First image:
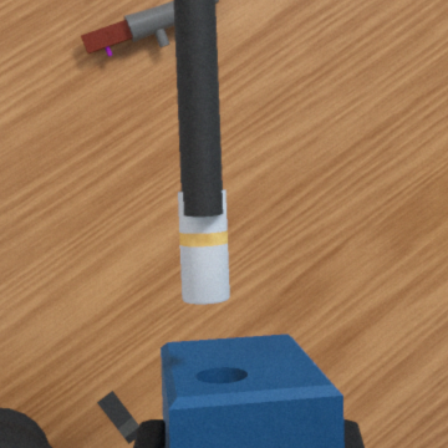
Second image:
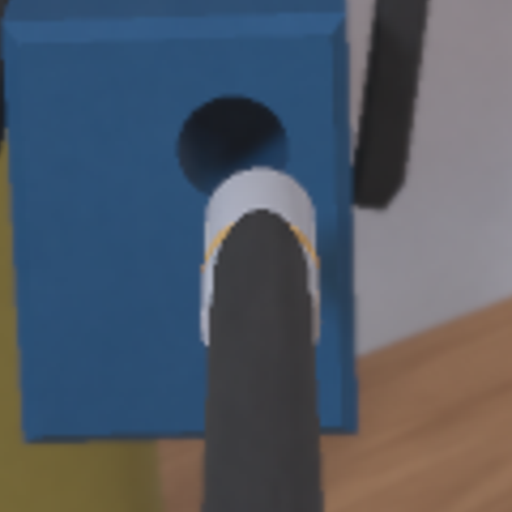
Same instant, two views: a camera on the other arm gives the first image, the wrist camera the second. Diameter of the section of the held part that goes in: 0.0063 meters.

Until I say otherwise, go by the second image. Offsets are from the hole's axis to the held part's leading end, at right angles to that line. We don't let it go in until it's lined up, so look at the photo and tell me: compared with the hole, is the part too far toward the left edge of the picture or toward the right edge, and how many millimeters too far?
Toward the right edge, 1.8 mm
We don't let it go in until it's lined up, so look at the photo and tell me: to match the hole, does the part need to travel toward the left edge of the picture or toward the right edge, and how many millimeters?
Toward the left edge, 1.8 mm
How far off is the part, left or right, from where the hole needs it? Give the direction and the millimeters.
1.8 mm right
